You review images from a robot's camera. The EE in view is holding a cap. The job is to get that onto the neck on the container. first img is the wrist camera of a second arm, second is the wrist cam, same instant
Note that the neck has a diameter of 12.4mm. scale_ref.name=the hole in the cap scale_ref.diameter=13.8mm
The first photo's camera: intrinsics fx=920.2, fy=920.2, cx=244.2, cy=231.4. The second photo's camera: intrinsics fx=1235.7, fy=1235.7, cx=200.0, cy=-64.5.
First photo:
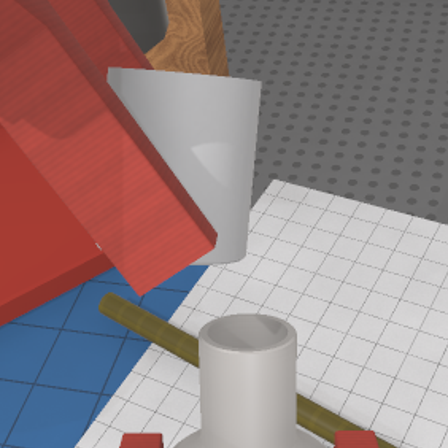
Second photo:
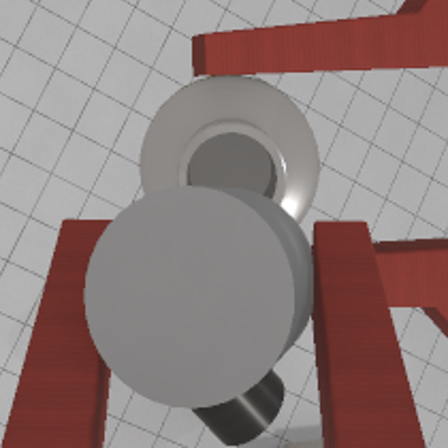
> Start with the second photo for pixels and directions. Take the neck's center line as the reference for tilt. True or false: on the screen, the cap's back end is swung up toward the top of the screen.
True

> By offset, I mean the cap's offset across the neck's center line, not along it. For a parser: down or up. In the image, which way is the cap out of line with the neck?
down

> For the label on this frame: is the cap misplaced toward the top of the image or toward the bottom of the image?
Bottom

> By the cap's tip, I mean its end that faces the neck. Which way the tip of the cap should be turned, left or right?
It should be turned to the left.

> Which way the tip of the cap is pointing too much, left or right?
It points too much to the right.

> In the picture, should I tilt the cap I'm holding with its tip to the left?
Yes
